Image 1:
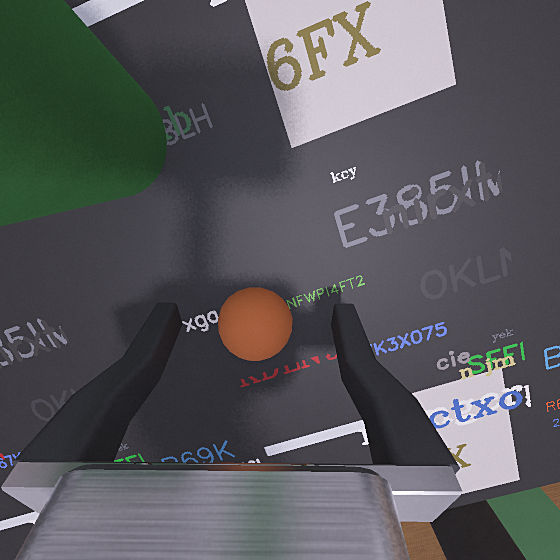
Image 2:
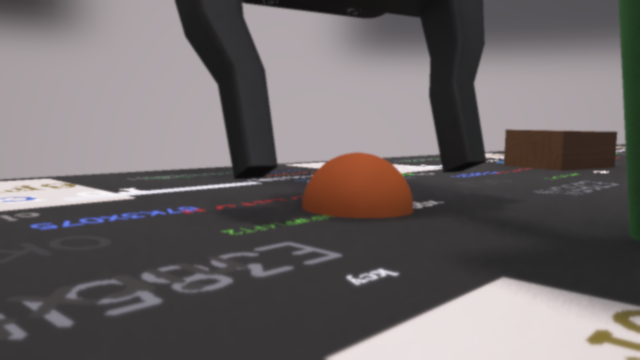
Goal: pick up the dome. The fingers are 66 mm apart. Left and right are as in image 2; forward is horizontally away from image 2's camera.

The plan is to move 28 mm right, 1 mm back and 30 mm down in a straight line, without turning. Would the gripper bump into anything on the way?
Yes.
